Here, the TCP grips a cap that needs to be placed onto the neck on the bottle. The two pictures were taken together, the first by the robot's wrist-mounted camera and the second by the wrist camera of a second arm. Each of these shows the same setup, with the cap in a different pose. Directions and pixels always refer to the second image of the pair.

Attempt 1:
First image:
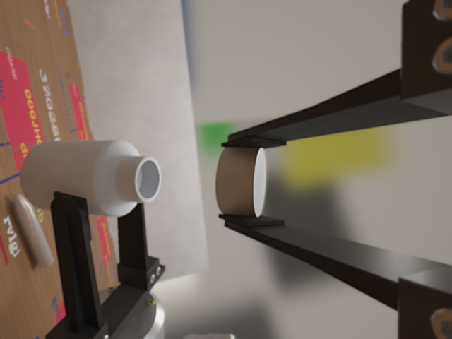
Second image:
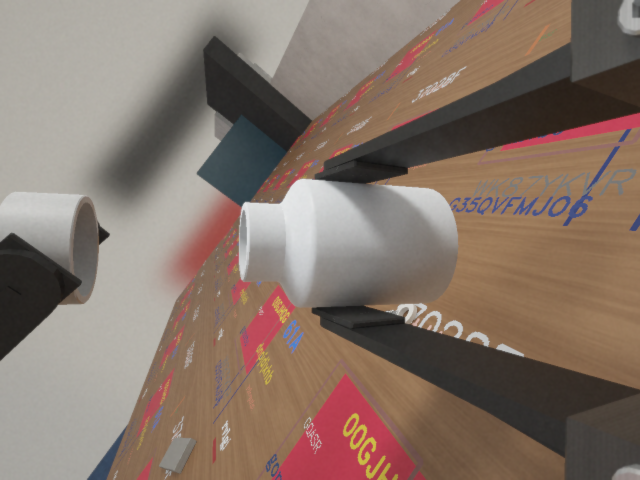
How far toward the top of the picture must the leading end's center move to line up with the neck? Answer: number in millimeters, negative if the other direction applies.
2.8
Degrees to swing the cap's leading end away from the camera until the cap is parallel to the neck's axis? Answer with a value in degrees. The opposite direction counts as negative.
-1
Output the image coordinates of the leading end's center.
(86, 249)

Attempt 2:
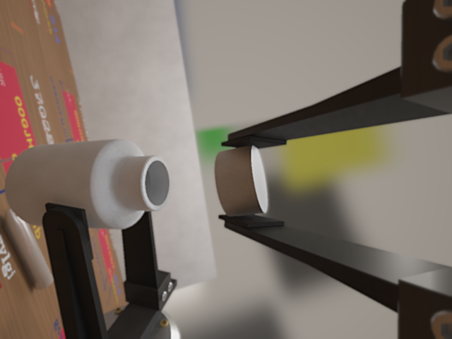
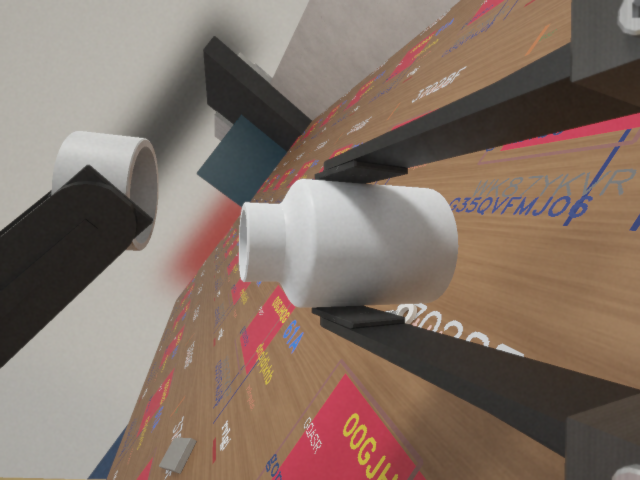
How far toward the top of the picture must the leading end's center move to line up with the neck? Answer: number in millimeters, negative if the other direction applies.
-11.8
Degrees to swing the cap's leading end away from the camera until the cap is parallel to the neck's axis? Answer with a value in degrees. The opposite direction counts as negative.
8
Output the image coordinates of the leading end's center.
(145, 195)
